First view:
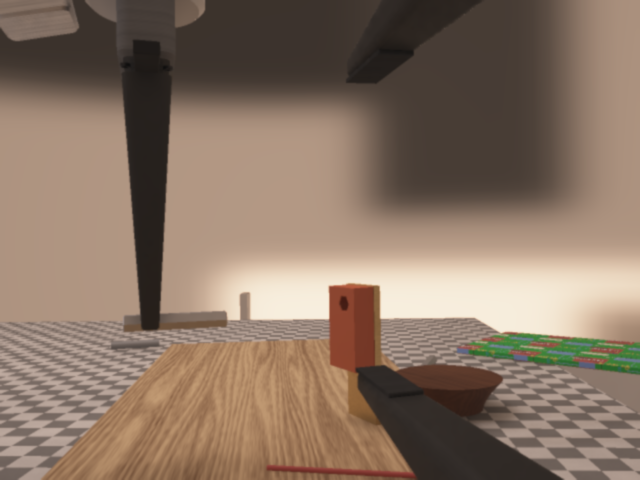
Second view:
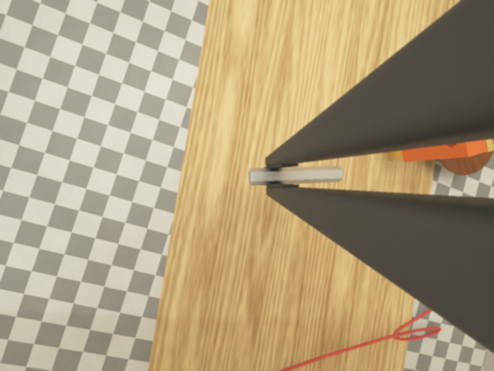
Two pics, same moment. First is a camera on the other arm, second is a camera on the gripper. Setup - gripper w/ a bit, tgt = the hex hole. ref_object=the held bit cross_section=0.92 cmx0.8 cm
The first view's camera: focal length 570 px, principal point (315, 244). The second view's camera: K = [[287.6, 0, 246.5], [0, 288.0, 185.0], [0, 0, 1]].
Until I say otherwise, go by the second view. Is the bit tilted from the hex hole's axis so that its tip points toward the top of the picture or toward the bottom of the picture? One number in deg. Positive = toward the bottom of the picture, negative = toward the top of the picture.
+14

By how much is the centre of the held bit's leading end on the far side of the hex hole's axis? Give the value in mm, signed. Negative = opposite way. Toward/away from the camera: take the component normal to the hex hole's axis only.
+2.8

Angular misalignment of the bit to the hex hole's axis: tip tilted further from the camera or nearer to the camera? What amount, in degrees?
Further, 2°

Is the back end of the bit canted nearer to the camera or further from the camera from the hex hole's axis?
Nearer

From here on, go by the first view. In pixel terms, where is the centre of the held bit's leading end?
(226, 318)

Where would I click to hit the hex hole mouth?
(343, 303)

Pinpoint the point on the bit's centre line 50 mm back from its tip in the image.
(126, 323)

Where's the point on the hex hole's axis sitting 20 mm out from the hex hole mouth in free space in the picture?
(314, 306)

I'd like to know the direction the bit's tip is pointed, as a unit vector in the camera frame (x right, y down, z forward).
[0.96, -0.01, 0.28]

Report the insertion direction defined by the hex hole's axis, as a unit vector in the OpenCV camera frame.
[0.86, -0.01, 0.51]

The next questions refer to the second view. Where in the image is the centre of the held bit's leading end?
(339, 173)

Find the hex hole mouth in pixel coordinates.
(449, 140)

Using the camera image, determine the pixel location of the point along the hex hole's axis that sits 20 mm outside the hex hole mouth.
(422, 148)

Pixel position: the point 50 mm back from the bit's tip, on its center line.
(252, 176)

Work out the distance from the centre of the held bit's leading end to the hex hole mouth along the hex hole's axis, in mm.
73.8 mm

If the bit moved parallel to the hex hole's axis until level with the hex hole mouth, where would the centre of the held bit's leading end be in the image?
(444, 140)

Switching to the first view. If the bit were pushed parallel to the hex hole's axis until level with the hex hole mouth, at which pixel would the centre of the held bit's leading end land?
(343, 308)
